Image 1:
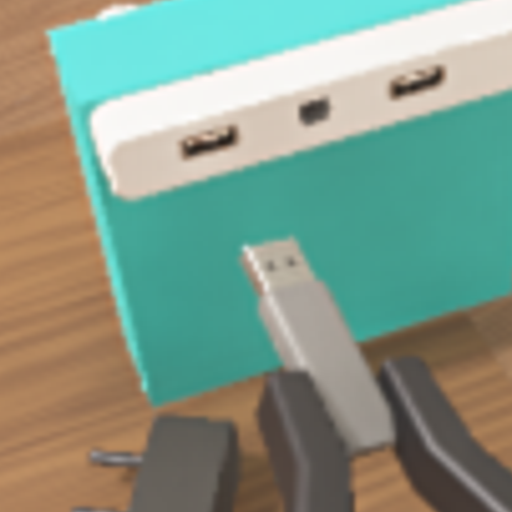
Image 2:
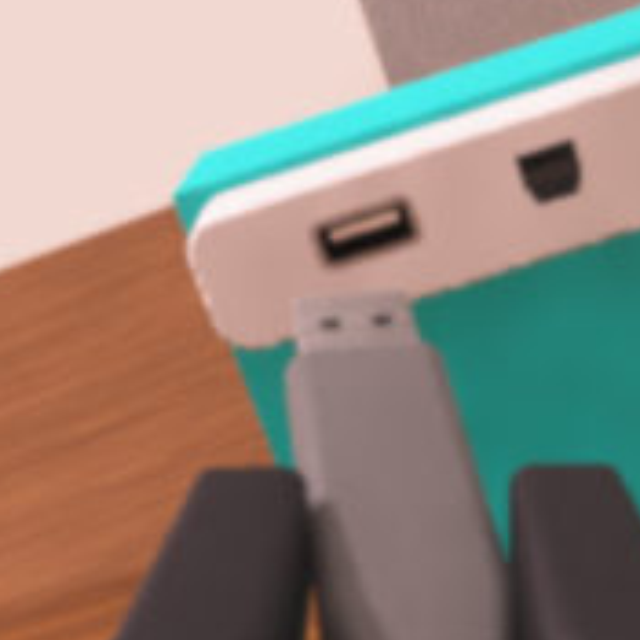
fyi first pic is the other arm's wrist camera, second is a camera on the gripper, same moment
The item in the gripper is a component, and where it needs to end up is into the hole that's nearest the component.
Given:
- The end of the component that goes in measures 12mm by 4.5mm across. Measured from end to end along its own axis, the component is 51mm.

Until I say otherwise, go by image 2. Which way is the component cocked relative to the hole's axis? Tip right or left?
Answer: left

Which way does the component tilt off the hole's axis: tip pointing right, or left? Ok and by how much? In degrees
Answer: 10 deg left

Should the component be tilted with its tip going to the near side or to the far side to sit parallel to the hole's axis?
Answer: far side

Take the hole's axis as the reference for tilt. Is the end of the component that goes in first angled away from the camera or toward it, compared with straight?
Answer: toward

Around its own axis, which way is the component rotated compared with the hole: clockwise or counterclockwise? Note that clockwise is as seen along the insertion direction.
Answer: clockwise

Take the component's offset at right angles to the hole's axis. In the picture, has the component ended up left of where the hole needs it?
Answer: Yes

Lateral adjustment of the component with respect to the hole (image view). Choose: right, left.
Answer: Right

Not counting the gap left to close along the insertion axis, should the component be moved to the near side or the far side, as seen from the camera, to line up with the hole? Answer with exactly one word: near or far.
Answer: far

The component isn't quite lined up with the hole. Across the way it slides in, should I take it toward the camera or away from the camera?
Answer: away

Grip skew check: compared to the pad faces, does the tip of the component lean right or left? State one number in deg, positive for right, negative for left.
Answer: -9
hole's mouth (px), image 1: (209, 142)
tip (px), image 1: (266, 248)
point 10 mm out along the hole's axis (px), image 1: (222, 169)
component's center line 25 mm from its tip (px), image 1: (315, 344)
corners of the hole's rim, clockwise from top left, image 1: (182, 141), (234, 126), (236, 143), (185, 157)
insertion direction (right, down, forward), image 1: [-0.35, -0.70, 0.62]
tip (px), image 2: (349, 310)
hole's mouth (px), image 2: (366, 233)
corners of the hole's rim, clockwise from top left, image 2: (315, 230), (403, 201), (415, 236), (328, 264)
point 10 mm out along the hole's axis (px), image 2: (363, 254)
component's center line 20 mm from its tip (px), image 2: (375, 426)
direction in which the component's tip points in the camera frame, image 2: [-0.17, -0.49, 0.86]
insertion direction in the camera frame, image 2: [-0.01, -0.27, 0.96]
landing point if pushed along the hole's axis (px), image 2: (361, 213)
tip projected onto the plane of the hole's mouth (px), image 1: (209, 132)
